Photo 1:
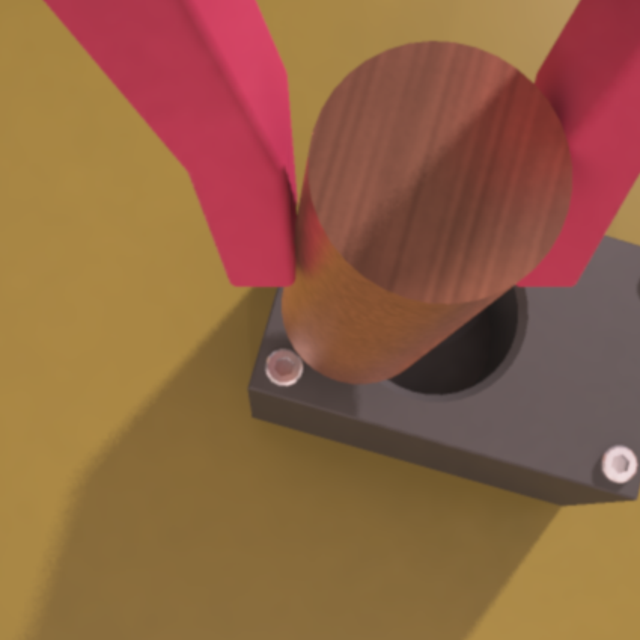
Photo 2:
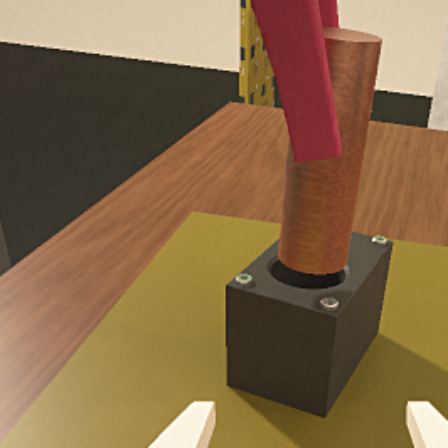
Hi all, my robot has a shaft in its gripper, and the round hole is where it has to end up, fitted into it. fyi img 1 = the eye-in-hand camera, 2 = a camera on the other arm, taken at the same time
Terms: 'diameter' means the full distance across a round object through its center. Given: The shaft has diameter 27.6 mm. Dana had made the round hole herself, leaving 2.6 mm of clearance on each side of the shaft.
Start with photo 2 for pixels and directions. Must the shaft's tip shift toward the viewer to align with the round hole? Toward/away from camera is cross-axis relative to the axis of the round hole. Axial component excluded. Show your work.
Photo 2: tip at [312, 257], round hole at [308, 268]
Photo 1: tip at [359, 306], round hole at [436, 309]
Let g be the gap along the axis, d the offset away from photo 2's camera, and s the offset to the right in photo 2
s ≈ 1.3 mm
In photo 2 it looks 4.3 mm out along the axis: 0.88 g + 0.47 d = 4.3
In photo 1 it looks -11.1 mm across the axis (right is positive): 0.75 d + 0.66 s = -11.1
Solving: g = 13.4 mm, d = -15.9 mm
So: No
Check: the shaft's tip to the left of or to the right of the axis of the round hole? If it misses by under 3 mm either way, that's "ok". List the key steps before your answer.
Tip at [312, 257], round hole at [308, 268]
Gap along the axis ≈ 13.2 mm
Pushed straight in, it lands at [310, 286]
Its miss has a component of 3.0 px to the right
Scale that way ≈ 2.37 px/mm
Offset = 3.0 / 2.37 = 1.3 mm
So: ok
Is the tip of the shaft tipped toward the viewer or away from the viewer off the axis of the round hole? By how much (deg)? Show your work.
Tip at [312, 257]
50 mm back along its center line: [328, 129]
If it were straight, that would be at [323, 129]
The difference has a component of 0.8 px away from the viewer
At about 0.82 px/mm, that's 0.8 / 0.82 = 1.0 mm
Its tail end leans asin(1.0 / 50) = 1° that way, so its tip points toward the viewer
So: Toward, 1°
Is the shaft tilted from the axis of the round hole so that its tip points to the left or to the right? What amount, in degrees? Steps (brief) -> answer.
Tip at [312, 257]
50 mm back along its center line: [328, 129]
If it were straight, that would be at [323, 129]
The difference has a component of 5.1 px to the right
At about 2.85 px/mm, that's 5.1 / 2.85 = 1.8 mm
Its tail end leans asin(1.8 / 50) = 2° that way, so its tip points to the left
So: Left, 2°
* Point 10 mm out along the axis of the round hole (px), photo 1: [444, 297]
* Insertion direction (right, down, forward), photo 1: [-0.09, 0.13, 0.99]
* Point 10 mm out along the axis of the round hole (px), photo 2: [310, 247]
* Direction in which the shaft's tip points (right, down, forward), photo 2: [-0.11, 0.81, 0.58]
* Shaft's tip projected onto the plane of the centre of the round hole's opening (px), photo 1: [353, 321]
